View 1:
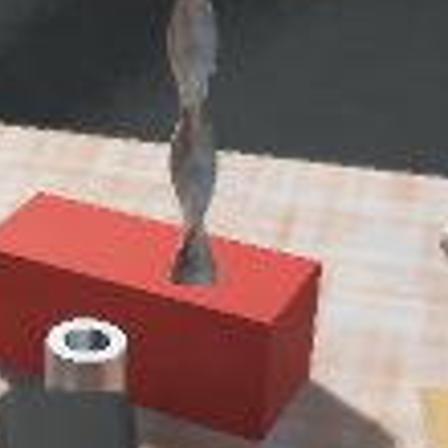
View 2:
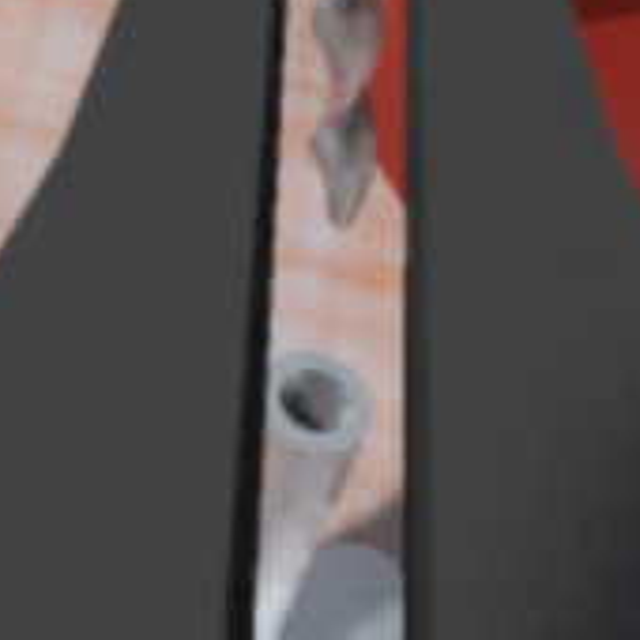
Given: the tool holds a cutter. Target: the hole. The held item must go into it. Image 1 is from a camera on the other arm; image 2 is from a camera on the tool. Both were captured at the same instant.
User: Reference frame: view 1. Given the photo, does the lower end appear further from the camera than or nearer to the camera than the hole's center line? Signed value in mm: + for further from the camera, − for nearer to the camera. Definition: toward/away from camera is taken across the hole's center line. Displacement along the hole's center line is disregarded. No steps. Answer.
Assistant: -1
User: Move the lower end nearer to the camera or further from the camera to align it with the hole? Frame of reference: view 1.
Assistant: Further
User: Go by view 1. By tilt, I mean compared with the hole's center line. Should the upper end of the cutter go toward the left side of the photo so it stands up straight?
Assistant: No
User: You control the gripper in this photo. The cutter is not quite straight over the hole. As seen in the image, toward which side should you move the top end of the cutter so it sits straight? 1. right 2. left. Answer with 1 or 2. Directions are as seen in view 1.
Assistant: 1
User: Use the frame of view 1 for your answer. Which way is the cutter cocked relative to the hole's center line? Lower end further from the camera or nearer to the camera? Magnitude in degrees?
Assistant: Nearer, 15 deg
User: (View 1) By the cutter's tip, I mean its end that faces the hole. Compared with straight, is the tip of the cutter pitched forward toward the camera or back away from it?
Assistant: The tip is pitched forward toward the camera.
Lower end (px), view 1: (193, 283)
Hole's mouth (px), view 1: (86, 340)
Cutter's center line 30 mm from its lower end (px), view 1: (192, 75)
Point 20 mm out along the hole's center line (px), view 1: (90, 221)
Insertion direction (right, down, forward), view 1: [0.02, 0.88, 0.48]
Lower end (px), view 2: (340, 202)
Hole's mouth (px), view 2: (315, 400)
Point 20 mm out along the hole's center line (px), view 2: (374, 261)
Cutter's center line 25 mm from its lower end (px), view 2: (345, 26)
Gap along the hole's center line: 11 mm
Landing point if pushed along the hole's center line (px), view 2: (311, 276)
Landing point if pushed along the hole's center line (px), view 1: (189, 348)
